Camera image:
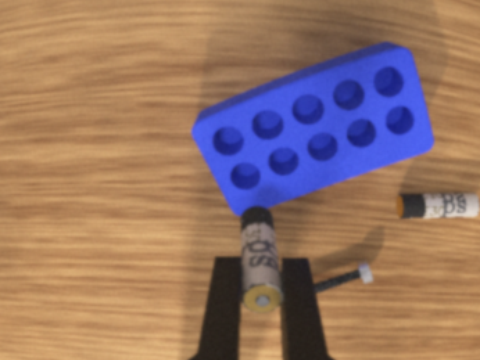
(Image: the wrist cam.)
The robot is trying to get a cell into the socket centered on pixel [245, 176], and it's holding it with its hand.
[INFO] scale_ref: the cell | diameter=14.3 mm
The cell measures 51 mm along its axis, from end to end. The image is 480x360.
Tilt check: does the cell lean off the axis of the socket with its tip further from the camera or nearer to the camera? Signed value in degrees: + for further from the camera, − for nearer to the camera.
-4
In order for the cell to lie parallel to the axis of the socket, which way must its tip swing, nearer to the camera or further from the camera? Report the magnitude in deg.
4 degrees further
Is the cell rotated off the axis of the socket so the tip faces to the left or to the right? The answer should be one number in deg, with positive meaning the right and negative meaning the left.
-1
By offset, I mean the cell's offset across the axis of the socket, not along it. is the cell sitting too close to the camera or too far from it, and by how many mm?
too far from the camera, 7 mm
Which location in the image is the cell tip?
[256, 219]
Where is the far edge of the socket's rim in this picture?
[245, 190]
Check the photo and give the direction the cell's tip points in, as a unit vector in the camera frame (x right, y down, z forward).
[-0.03, -0.67, 0.74]
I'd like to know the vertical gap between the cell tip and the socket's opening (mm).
31
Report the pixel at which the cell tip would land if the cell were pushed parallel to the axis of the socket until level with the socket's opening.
[255, 189]
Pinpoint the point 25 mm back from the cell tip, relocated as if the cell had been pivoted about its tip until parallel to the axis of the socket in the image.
[257, 251]
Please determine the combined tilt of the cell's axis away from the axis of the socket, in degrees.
4
